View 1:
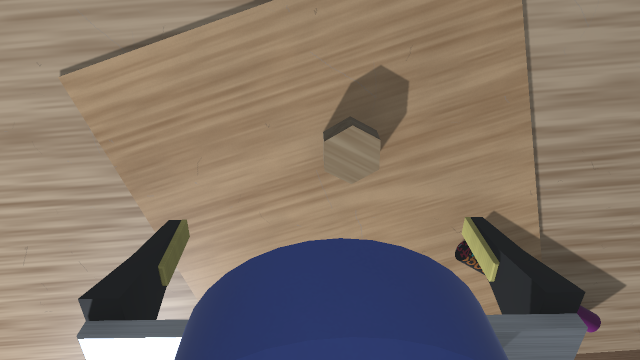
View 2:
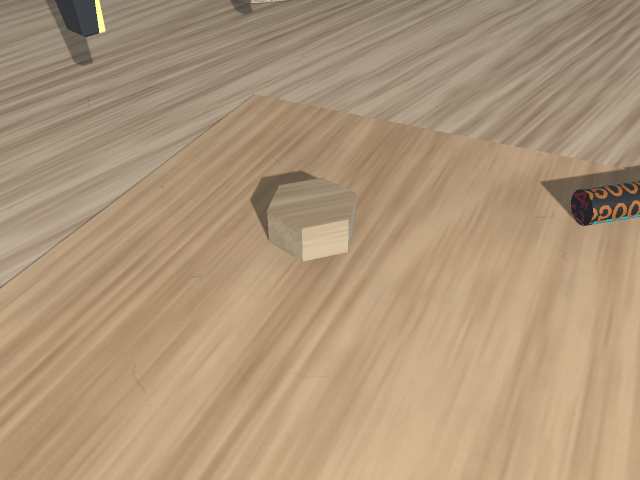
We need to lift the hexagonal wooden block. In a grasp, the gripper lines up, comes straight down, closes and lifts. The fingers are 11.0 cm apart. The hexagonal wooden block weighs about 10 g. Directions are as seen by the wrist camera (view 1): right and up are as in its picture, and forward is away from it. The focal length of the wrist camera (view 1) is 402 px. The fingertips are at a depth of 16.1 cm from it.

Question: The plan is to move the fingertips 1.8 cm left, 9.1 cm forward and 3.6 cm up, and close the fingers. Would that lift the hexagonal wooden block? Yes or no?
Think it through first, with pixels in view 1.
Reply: Open fingertips: (207, 152) and (382, 151)
Their height above the table: 0.8 cm
Way in: clear.
The fingers overlap it by 0.9 cm from their tips.
Width at the pads: 3.3 cm
Once gripped, the pads press on it head-on.
Weight: about 10 g
Center of mass: (350, 150), 0.1 cm horizontally from the middle of where it's gripped
The pads can hold that.
Answer: Yes
